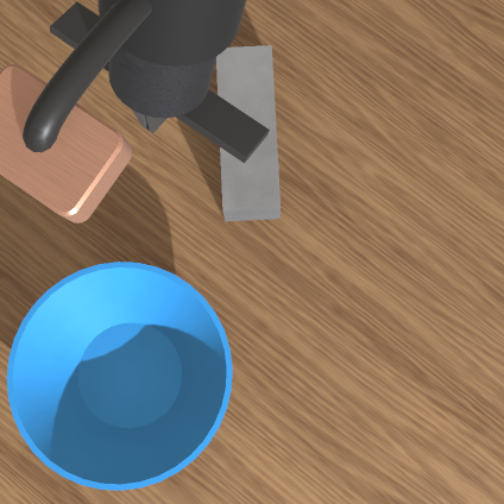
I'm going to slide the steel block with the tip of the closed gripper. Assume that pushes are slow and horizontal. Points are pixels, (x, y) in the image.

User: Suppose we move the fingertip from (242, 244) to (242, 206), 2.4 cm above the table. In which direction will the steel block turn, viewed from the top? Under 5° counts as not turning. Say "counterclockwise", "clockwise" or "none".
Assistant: none
